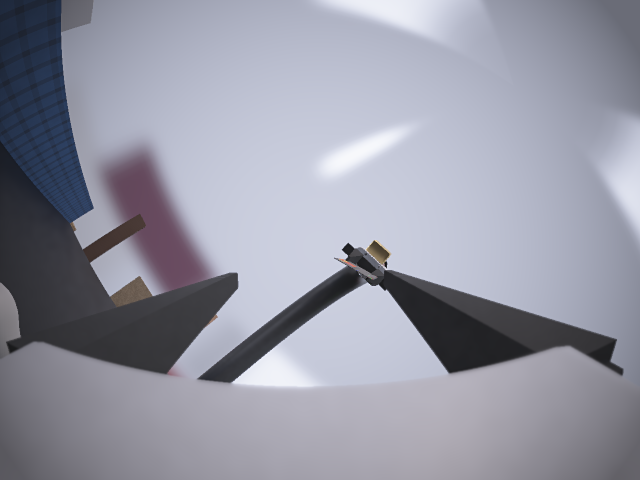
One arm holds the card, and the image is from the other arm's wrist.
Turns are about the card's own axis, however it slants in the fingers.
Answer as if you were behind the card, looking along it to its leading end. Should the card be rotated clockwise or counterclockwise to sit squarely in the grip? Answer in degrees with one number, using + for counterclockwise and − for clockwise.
14
